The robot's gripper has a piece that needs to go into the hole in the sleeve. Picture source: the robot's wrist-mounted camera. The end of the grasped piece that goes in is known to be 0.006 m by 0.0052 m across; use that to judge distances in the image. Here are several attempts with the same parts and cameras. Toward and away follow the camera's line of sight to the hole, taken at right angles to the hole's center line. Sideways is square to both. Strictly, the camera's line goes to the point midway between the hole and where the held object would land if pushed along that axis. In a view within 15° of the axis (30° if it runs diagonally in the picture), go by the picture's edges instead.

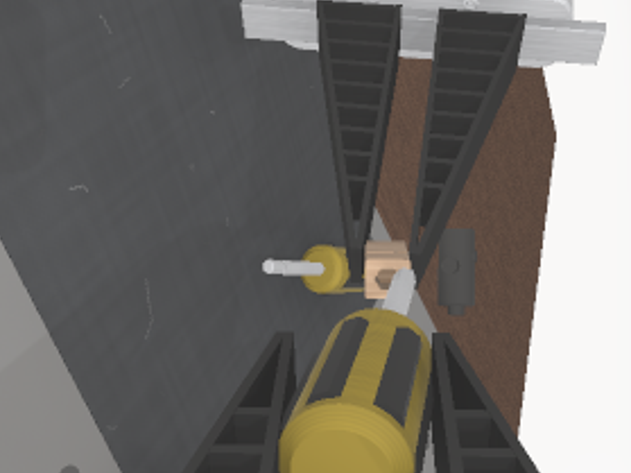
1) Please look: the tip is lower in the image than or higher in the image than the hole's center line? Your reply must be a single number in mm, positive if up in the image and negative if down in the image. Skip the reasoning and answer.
0.7
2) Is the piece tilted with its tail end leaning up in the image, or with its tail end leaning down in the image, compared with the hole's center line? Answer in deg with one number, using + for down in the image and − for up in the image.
5.4
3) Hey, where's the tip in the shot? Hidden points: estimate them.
(405, 277)
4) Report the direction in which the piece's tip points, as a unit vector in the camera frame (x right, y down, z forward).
[0.18, -0.38, 0.91]

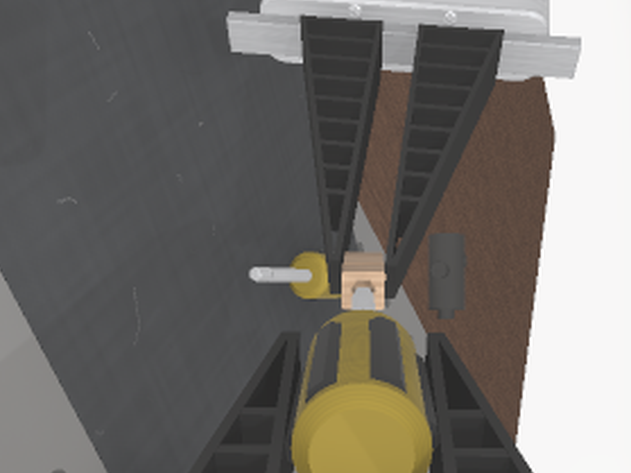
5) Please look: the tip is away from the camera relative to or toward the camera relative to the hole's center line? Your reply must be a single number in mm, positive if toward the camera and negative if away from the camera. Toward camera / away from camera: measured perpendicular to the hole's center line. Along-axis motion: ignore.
0.0
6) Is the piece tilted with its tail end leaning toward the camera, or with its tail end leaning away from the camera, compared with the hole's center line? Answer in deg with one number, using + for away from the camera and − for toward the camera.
0.0
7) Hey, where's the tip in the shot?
(363, 296)
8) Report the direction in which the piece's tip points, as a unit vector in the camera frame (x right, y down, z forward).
[0.03, -0.29, 0.96]

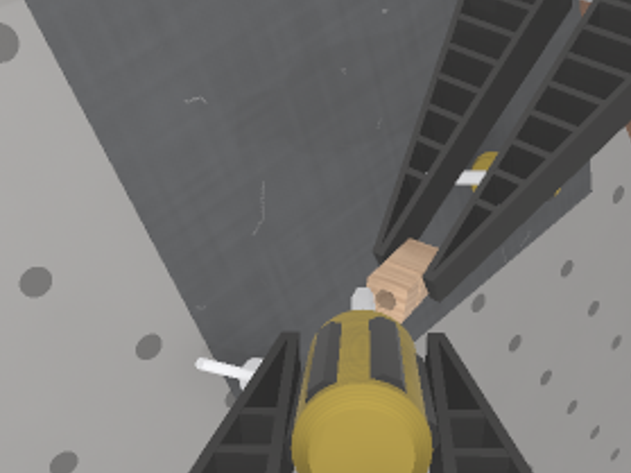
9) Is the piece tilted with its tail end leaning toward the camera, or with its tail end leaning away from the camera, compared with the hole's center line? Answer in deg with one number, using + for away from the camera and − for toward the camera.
-30.0
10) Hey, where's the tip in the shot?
(363, 296)
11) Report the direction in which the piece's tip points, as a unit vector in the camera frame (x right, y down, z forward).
[0.03, -0.29, 0.96]

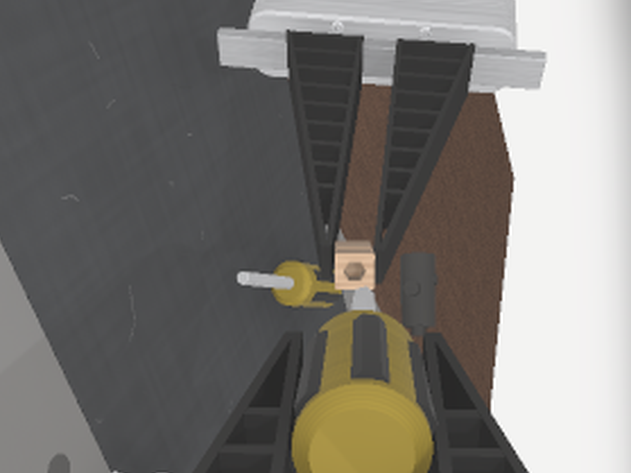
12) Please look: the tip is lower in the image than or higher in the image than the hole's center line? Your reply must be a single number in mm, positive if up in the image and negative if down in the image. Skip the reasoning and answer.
-2.1
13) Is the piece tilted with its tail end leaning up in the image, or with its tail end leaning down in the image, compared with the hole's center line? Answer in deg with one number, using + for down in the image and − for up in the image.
3.0
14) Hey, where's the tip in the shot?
(363, 296)
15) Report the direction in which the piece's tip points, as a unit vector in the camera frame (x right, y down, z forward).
[0.03, -0.29, 0.96]

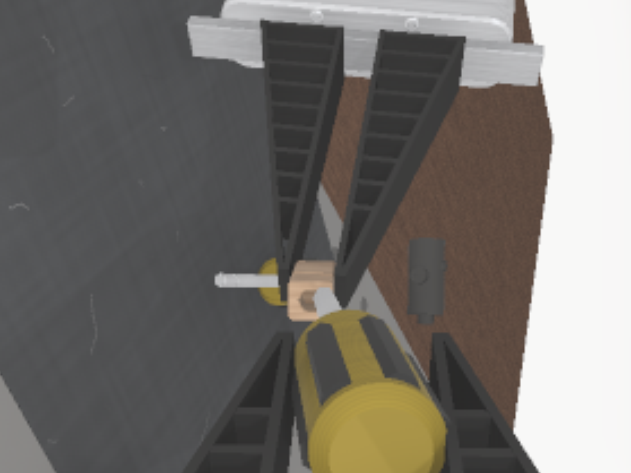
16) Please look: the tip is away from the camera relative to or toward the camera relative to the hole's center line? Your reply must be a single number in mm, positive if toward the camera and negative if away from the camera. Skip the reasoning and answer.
2.6
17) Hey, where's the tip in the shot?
(324, 296)
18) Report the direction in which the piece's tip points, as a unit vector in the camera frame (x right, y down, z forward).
[-0.12, -0.29, 0.95]

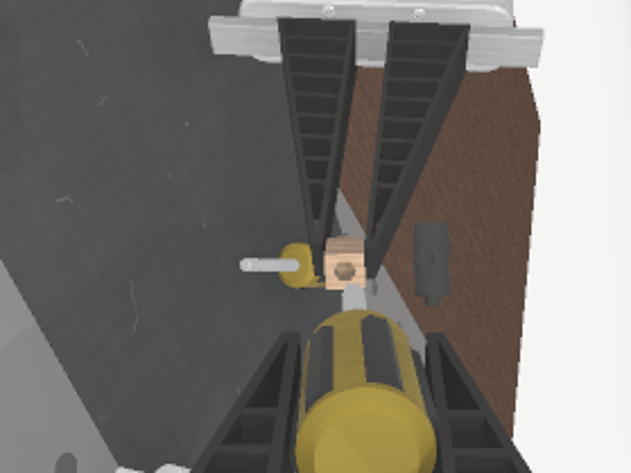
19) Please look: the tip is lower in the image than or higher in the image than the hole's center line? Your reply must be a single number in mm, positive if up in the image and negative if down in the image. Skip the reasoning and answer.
0.3
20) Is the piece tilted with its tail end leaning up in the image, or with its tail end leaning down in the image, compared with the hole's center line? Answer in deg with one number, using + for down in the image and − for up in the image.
0.7
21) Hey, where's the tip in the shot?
(353, 292)
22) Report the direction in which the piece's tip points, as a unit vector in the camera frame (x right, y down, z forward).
[-0.01, -0.31, 0.95]

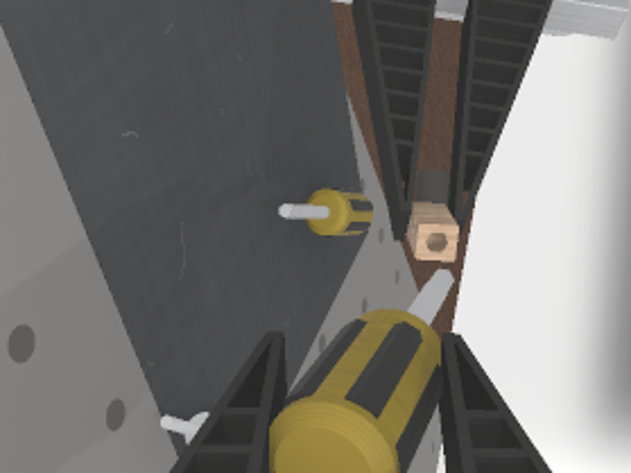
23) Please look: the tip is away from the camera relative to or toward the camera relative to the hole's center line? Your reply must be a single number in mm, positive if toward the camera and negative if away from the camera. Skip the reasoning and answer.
-1.0
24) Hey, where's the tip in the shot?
(443, 278)
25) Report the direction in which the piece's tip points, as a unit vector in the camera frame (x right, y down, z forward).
[0.31, -0.37, 0.87]

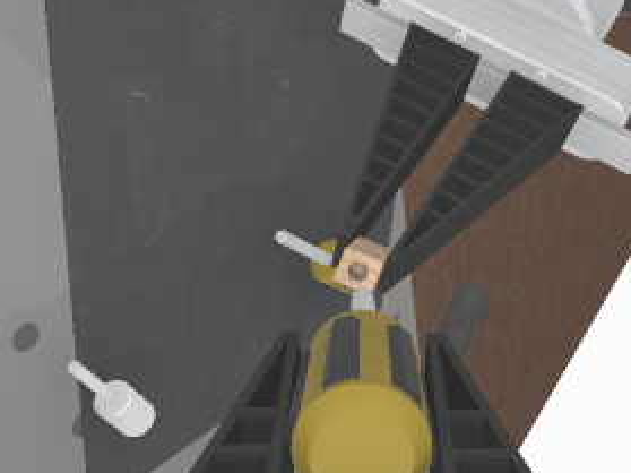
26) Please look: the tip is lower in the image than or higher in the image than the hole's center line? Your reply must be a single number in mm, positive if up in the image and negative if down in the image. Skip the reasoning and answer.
-2.9
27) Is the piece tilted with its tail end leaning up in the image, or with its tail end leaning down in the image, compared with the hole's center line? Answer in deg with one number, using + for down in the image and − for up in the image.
3.6
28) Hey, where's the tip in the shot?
(363, 296)
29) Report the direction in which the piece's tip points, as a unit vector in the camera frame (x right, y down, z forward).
[0.03, -0.29, 0.96]
